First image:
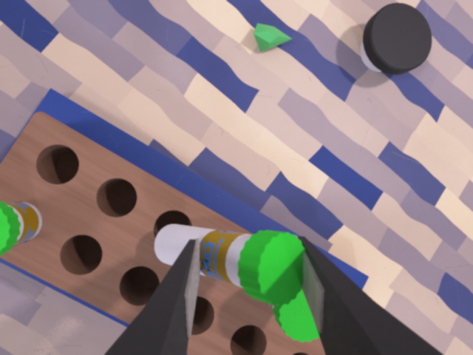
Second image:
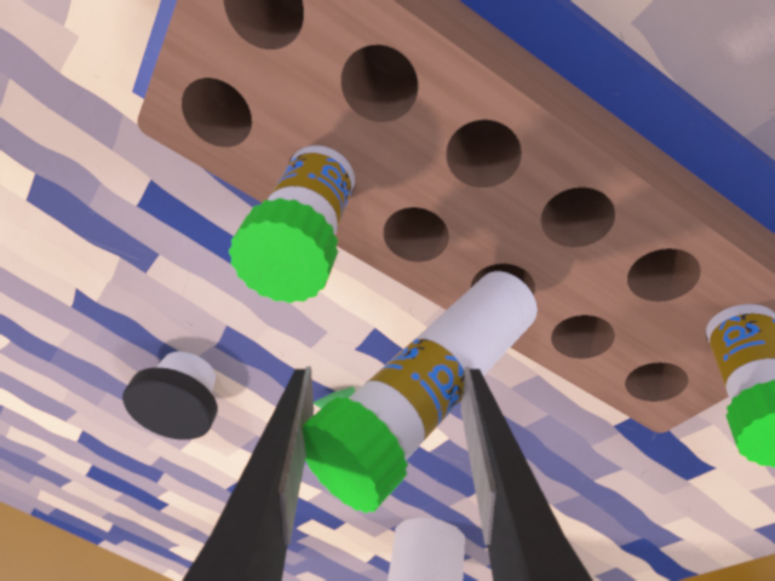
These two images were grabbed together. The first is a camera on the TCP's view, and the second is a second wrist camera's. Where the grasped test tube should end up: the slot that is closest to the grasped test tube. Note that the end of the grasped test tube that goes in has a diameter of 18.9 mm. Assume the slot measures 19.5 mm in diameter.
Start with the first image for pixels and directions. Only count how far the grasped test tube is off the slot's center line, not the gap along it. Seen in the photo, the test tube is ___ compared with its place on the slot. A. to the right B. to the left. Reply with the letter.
B
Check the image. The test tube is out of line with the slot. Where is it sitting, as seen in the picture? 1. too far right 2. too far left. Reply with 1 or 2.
2
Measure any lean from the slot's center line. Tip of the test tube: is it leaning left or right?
Left.
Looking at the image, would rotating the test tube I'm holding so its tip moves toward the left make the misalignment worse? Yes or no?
Yes
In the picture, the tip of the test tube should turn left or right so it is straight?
right
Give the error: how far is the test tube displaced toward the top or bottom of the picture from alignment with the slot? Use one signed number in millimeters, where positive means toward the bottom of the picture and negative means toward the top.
+6 mm
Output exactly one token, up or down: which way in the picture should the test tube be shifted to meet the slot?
up
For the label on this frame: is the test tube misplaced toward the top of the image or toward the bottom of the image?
Bottom
